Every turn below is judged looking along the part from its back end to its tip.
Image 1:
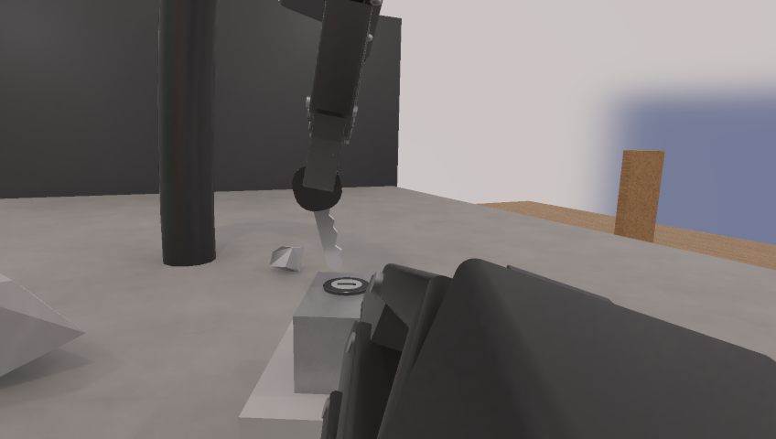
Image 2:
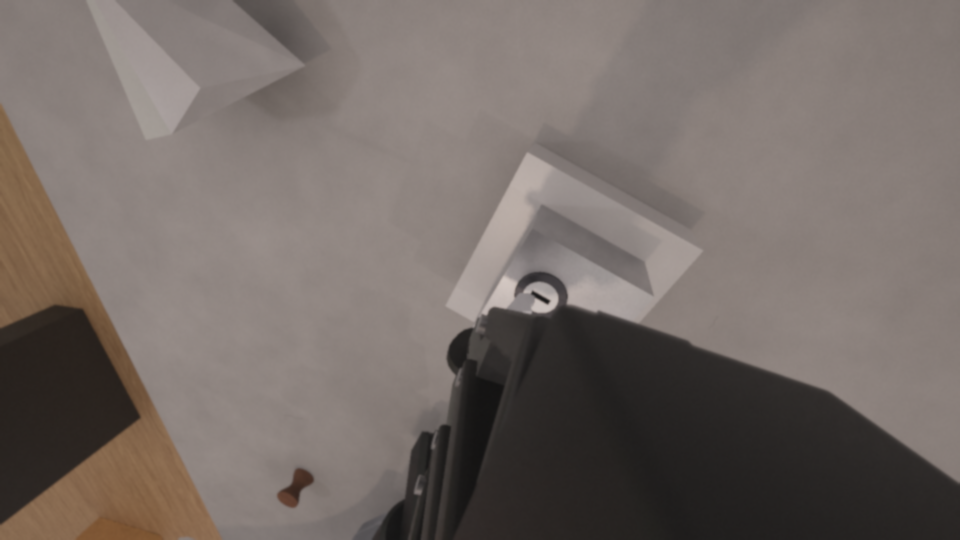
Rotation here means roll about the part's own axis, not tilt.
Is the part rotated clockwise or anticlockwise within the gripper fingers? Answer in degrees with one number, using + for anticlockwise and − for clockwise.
-4

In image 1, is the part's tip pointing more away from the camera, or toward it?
away
